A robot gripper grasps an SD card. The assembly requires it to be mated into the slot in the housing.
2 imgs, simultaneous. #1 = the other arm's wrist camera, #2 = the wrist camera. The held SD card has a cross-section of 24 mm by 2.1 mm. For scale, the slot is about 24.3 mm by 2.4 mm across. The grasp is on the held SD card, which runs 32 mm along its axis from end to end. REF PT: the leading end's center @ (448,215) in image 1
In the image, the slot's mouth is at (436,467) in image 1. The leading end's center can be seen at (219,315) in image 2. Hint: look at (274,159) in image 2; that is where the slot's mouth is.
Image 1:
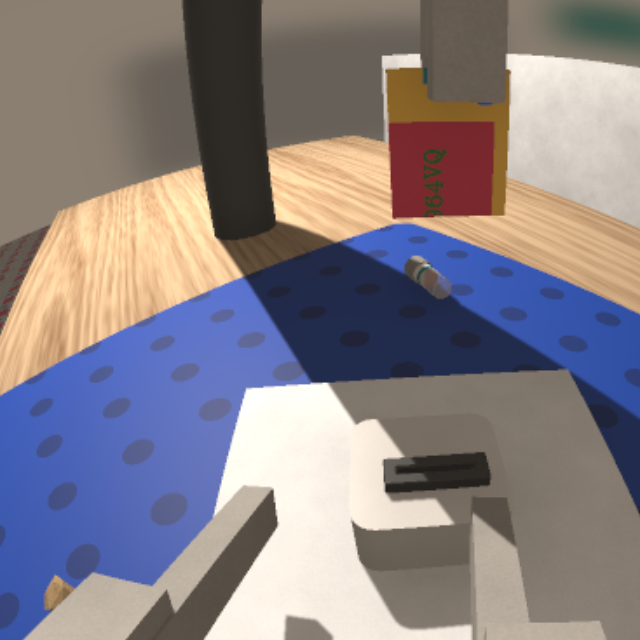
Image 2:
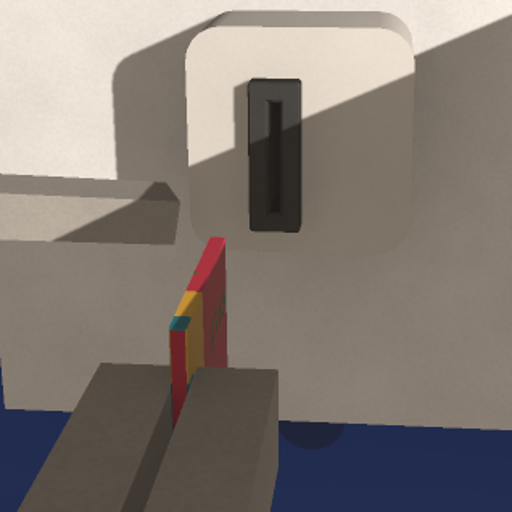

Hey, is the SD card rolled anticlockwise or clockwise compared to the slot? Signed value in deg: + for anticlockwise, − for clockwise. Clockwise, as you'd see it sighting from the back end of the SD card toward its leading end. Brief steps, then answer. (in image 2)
Across its leading end, its midline runs from (212,315) to (226,315)
Matched to the slot, that would run from (212,315) to (226,315)
So it's rolled about 0°
=> 0
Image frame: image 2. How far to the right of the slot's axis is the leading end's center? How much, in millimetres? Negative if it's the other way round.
0.5
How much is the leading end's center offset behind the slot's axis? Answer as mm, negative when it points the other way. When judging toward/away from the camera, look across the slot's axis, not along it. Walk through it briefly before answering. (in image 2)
Image 2: leading end at (219,315), slot at (274,159)
Image 1: leading end at (448,215), slot at (436,467)
Let g be the gap along the axis, d the offset away from image 2's camera, and s the offset to the right in image 2
s ≈ 0.5 mm
In image 2 it looks 23.8 mm out along the axis: 0.29 g + 0.96 d = 23.8
In image 1 it looks 53.0 mm out along the axis: 0.67 g - 0.15 d + 0.73 s = 53.0
Solving: g = 78.8 mm, d = 1.0 mm
=> 1.0
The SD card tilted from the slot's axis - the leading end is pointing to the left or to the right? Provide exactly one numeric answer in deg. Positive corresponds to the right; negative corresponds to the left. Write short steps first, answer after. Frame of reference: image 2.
Leading end at (219,315)
10 mm back along its center line: (209,344)
If it were straight, that would be at (208,345)
The difference has a component of 0.2 px to the right
At about 7.41 px/mm, that's 0.2 / 7.41 = 0.0 mm
Its back end leans asin(0.0 / 10) = 0° that way
=> 0
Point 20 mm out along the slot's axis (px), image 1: (438,419)
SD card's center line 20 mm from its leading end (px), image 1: (448,124)
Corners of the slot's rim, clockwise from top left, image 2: (267,102), (279,103), (280,213), (268,213)
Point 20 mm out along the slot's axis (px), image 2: (263,186)
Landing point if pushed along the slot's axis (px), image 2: (274,165)
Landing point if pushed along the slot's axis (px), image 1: (440,466)
